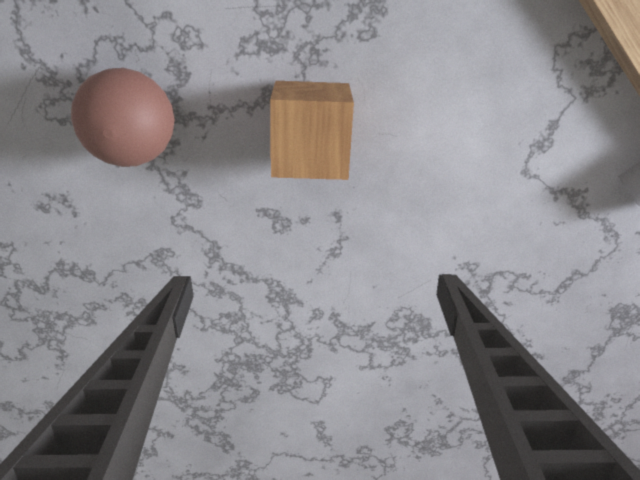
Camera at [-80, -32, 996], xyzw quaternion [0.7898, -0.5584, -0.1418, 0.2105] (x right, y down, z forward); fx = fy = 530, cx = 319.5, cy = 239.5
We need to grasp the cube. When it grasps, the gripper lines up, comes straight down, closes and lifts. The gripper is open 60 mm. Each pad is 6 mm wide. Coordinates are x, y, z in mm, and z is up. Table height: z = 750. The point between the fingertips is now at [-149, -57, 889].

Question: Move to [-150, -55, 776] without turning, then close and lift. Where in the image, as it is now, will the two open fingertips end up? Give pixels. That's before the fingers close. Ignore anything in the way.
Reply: [241, 137] and [380, 137]

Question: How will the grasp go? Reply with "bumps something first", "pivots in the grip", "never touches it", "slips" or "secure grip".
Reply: secure grip
